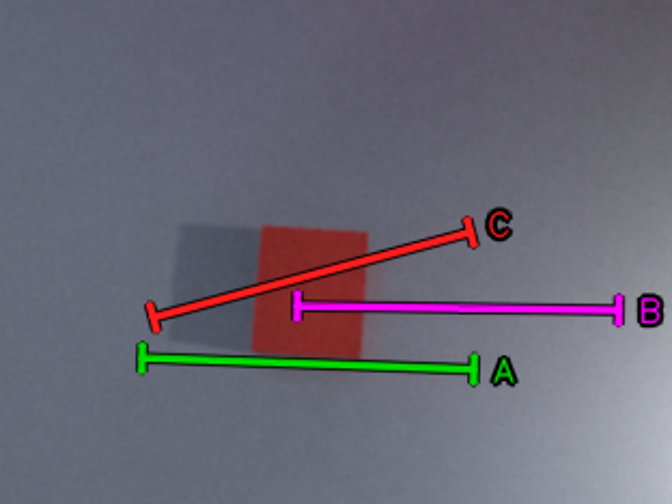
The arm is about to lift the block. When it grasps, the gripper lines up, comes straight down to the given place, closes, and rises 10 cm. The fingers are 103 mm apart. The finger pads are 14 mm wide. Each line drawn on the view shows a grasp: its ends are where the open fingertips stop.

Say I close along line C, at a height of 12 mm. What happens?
It's held firmly, and lifts cleanly.
